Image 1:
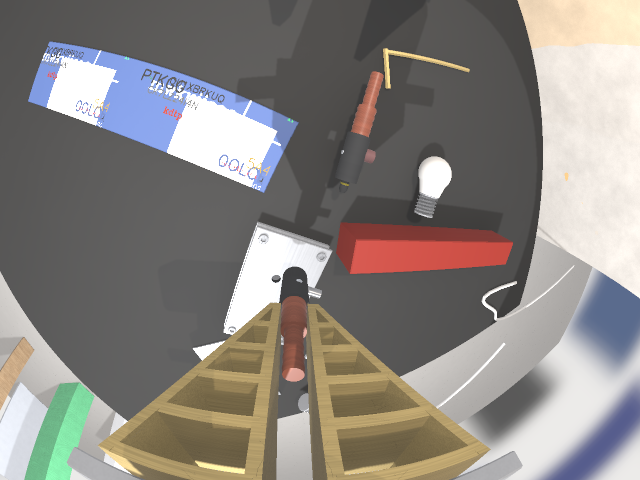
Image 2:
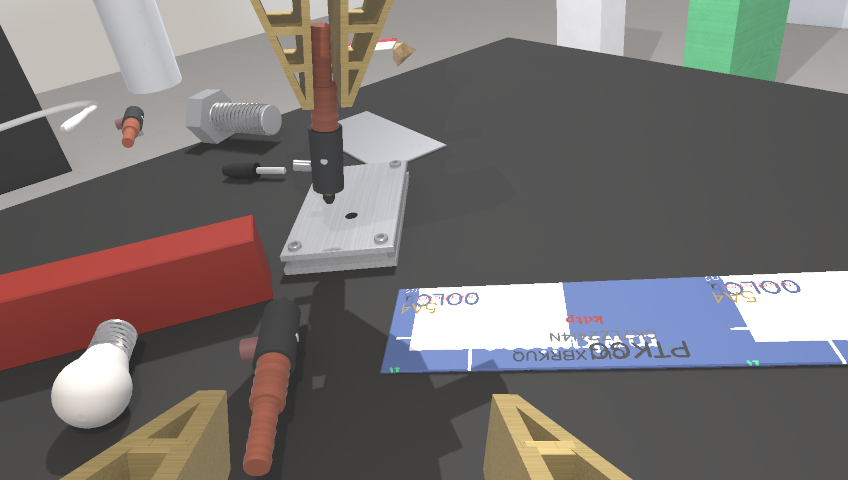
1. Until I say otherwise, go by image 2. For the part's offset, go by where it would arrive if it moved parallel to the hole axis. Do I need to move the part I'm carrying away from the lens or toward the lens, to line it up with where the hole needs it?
I need to move it away from the lens.

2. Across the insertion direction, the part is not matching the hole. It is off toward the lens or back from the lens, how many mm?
Toward the lens, 15.0 mm.

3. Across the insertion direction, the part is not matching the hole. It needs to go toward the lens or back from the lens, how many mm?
Back from the lens, 15.0 mm.

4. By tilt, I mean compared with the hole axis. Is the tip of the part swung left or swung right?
It's swung left.

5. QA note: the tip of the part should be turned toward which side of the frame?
Right

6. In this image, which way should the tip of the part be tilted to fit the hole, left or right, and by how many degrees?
Right, 9 degrees

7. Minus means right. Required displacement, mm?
-7.9 mm

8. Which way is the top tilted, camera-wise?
Toward the camera.
